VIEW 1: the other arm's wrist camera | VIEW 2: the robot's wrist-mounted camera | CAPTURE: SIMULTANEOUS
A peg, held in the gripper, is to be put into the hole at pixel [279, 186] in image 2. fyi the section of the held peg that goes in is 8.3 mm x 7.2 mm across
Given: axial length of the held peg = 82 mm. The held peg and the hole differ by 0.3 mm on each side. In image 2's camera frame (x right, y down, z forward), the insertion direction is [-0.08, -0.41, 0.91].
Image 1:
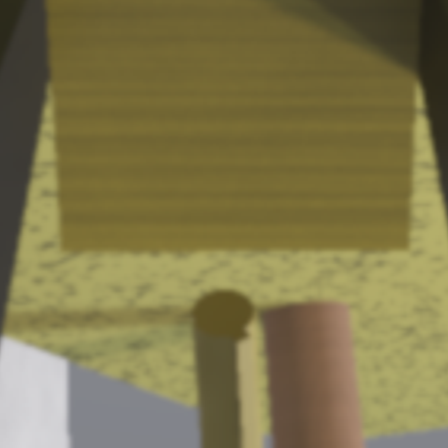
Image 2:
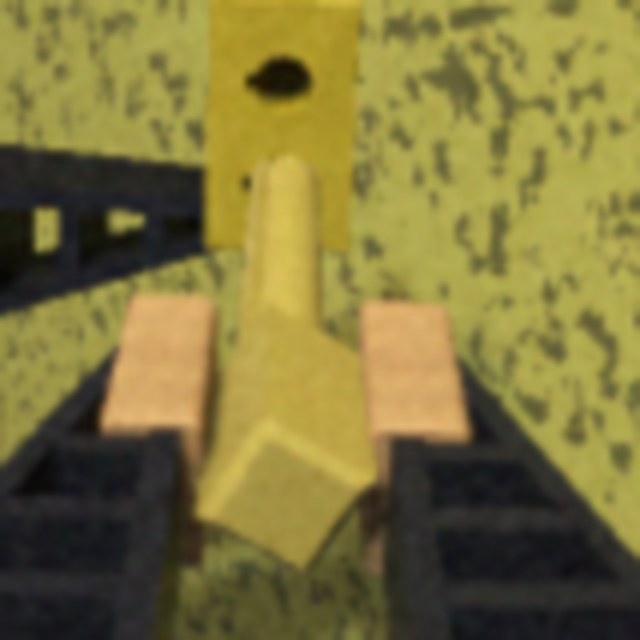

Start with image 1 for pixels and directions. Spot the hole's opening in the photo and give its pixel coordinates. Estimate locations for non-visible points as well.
[158, 186]
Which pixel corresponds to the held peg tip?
[223, 312]
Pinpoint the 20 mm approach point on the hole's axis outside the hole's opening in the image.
[162, 331]
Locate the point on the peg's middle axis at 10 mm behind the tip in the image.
[227, 380]
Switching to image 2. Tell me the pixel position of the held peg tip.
[289, 185]
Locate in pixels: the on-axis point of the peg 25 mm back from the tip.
[288, 252]
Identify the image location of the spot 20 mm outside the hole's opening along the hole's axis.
[277, 240]
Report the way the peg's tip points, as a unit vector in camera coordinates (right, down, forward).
[-0.09, -0.37, 0.92]
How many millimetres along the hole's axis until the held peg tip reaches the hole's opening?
19 mm
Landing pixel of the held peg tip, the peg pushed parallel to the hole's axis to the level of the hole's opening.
[291, 138]
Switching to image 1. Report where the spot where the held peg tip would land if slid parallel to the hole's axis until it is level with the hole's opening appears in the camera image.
[221, 177]
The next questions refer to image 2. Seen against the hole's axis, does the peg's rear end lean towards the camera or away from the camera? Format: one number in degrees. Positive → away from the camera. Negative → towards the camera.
-2
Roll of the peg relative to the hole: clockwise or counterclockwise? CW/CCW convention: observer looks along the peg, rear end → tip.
clockwise
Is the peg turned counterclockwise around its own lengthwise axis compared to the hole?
no
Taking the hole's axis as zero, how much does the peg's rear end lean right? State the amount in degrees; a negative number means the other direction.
0
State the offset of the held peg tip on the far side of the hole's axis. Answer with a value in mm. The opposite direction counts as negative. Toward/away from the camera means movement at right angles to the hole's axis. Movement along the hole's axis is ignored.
-7
